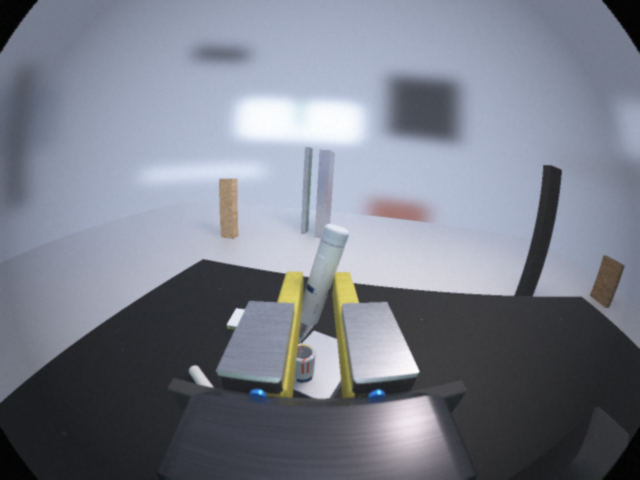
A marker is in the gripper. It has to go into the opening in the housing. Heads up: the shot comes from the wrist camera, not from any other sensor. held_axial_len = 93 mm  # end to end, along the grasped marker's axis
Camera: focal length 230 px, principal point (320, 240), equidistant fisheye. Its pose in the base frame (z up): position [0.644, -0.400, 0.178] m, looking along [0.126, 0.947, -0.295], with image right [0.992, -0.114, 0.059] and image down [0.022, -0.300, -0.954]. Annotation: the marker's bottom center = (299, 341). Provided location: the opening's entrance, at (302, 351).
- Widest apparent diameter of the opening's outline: 20 px
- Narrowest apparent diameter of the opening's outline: 14 px
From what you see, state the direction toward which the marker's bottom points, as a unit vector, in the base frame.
[-0.22, 0.04, -0.97]
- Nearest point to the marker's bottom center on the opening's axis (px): (302, 341)
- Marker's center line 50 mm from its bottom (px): (317, 288)
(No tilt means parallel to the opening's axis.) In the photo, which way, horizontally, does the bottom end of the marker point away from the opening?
Left
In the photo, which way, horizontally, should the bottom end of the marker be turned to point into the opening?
Right
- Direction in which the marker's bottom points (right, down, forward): [-0.28, 0.91, 0.29]
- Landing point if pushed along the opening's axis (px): (299, 352)
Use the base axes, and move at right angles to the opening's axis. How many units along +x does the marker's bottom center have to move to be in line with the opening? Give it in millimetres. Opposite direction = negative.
2.5
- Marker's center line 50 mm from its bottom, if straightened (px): (300, 285)
